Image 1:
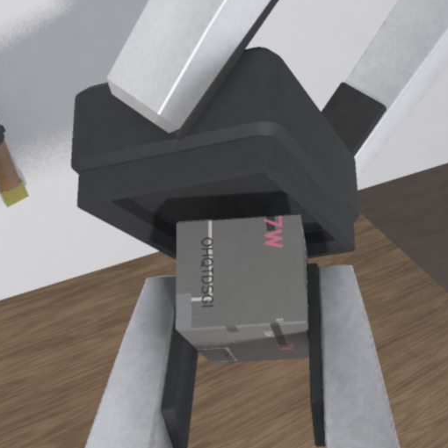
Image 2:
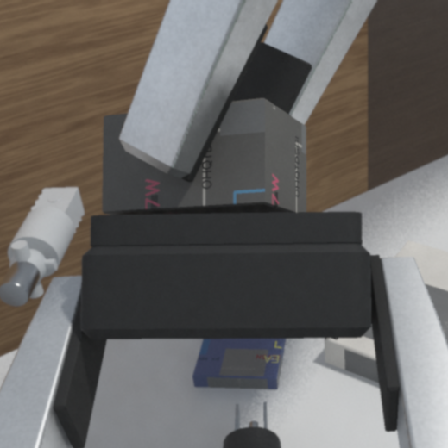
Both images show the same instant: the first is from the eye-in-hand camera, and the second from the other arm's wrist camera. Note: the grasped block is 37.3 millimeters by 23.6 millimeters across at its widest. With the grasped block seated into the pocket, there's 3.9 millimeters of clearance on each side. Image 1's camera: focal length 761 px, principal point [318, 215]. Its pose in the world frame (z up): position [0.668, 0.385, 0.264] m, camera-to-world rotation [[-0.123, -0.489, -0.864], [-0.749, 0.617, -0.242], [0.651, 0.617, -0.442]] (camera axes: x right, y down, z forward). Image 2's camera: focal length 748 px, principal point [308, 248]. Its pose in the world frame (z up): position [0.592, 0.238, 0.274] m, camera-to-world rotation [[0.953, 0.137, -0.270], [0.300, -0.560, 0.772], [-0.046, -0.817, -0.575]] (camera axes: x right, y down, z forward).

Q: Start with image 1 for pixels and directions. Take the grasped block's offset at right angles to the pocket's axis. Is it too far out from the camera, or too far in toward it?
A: Too far out from the camera, 5 mm.
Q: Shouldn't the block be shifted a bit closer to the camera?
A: Yes
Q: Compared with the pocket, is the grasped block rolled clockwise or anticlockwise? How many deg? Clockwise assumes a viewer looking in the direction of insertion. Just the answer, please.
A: Clockwise, 16.6 degrees
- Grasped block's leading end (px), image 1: [250, 246]
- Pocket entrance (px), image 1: [231, 230]
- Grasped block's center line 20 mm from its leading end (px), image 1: [252, 340]
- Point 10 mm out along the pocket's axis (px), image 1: [231, 276]
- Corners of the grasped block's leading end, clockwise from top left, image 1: [179, 221], [298, 213], [307, 267], [211, 273]
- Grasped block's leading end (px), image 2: [207, 215]
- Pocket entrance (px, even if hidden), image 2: [238, 225]
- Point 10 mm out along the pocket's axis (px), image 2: [238, 179]
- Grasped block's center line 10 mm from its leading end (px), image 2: [207, 170]
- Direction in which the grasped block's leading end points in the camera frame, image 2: [0.01, 1.00, -0.08]
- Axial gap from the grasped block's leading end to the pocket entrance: 2 mm
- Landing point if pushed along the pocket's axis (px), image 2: [207, 224]
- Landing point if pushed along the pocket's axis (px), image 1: [250, 238]
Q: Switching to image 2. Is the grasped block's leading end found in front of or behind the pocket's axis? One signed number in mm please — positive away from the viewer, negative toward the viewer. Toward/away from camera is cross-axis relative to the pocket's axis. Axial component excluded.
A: 0
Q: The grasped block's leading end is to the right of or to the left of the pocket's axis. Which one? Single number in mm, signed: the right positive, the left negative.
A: -7
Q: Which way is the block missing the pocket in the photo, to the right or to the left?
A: It's missing it to the left.
